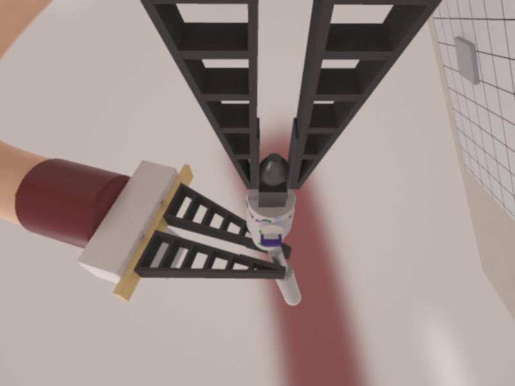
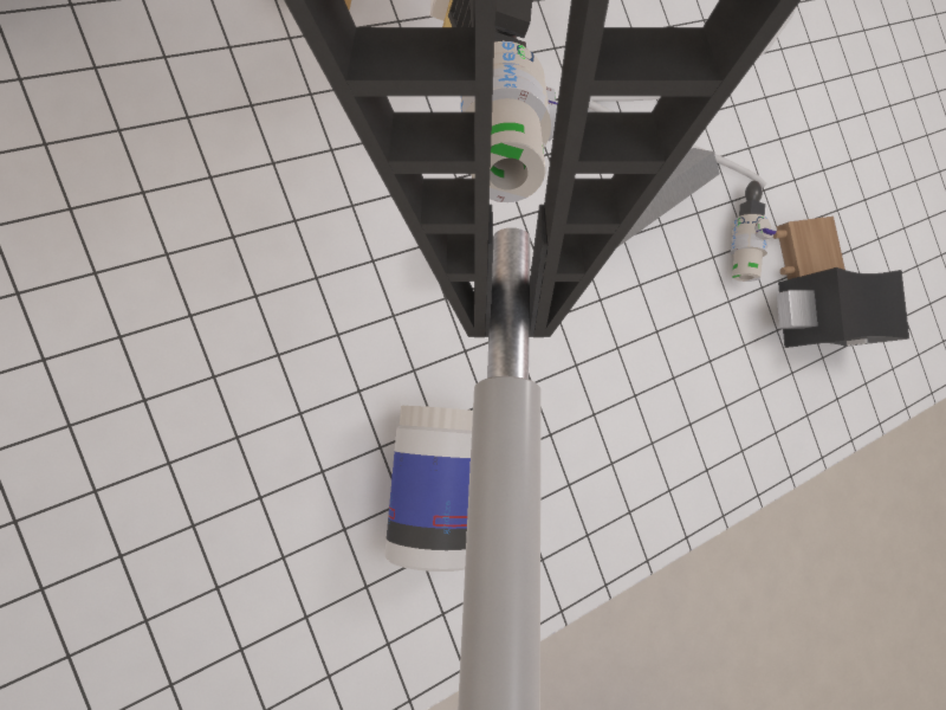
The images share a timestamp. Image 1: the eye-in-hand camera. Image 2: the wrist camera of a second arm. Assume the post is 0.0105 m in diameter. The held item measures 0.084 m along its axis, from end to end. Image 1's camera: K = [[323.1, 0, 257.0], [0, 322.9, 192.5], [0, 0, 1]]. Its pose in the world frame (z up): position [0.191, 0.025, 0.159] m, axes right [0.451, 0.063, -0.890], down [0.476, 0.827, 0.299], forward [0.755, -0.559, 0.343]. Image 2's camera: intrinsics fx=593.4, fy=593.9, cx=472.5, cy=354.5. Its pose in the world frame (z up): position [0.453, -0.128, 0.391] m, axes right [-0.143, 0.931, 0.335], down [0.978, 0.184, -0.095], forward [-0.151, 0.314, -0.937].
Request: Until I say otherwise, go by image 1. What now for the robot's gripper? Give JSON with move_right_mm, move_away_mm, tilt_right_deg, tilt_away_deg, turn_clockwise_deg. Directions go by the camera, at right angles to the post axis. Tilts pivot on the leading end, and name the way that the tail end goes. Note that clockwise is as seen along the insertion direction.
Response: {"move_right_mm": 0.5, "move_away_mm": -2.2, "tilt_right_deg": -11, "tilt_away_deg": 4, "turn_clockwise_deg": 0}
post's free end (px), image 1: (274, 250)
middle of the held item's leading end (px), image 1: (268, 235)
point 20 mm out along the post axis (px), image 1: (270, 238)
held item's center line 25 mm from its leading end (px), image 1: (269, 218)
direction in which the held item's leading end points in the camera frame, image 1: [-0.01, 0.54, 0.84]
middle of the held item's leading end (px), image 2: (508, 174)
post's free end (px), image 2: (511, 238)
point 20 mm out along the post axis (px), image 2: (513, 181)
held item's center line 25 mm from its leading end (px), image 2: (505, 123)
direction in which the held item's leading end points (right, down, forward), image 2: [0.01, 0.82, -0.57]
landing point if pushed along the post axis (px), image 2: (506, 235)
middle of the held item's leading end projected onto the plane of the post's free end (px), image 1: (272, 248)
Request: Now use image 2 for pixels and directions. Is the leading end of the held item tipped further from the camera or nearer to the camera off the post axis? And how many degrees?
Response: nearer, 11 deg
